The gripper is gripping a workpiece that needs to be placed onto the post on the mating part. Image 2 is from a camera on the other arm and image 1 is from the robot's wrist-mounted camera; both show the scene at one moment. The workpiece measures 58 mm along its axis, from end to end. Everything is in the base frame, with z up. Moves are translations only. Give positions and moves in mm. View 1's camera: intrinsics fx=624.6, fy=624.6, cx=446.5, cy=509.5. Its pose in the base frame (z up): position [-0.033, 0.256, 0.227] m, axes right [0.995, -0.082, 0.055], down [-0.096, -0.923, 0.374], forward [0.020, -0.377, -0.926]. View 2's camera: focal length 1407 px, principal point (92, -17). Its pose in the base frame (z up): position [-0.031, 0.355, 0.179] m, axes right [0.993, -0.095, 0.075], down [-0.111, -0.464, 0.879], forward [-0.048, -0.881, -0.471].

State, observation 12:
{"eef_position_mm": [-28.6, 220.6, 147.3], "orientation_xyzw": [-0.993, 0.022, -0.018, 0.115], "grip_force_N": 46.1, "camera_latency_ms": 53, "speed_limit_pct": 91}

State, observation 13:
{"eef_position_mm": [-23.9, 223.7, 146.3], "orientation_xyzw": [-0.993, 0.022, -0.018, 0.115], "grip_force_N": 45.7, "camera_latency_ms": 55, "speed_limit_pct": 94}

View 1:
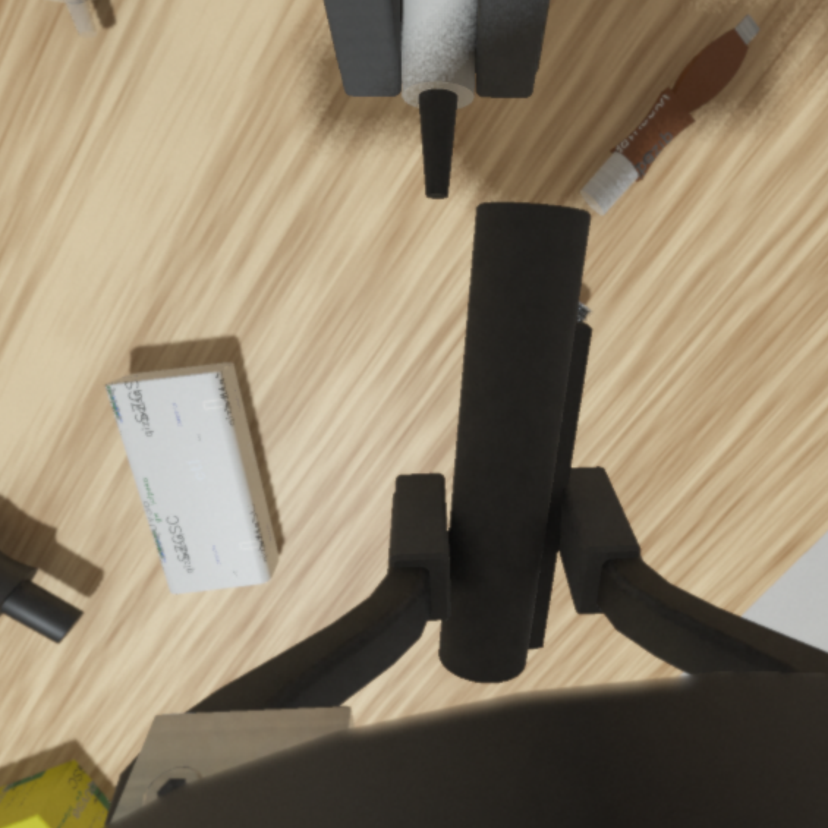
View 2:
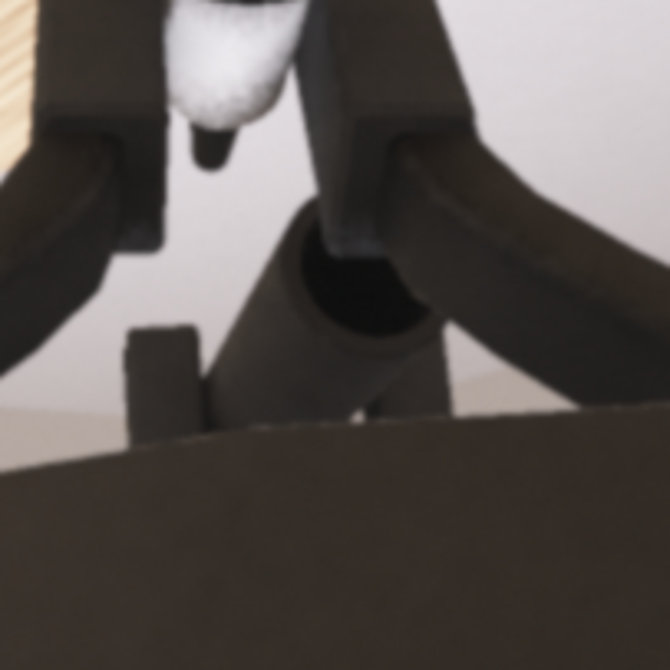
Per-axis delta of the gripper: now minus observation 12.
[4.7, 3.1, -1.0]

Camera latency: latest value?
55 ms

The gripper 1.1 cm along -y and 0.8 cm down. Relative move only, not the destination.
[0.0, -11.0, -8.0]
